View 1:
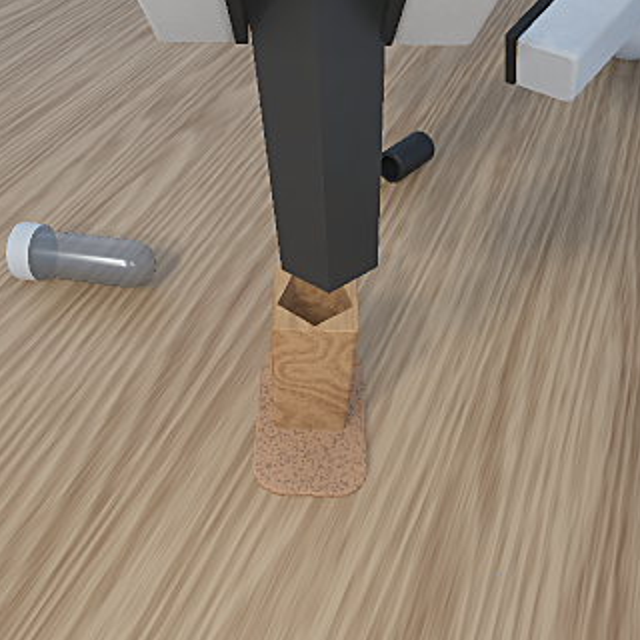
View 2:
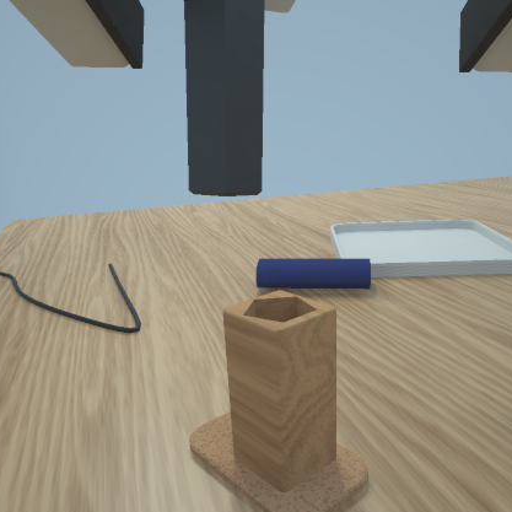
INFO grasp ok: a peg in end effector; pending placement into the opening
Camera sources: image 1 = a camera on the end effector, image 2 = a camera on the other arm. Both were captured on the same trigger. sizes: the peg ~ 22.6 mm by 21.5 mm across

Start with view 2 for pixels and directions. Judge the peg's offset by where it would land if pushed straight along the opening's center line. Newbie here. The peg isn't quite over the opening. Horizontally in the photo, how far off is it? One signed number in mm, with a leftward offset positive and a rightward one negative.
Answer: +14.8 mm

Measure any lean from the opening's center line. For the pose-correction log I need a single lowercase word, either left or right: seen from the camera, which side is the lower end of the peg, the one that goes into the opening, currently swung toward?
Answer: left

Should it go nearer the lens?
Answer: Yes

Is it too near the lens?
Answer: No

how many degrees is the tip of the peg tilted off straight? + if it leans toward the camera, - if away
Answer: +3°
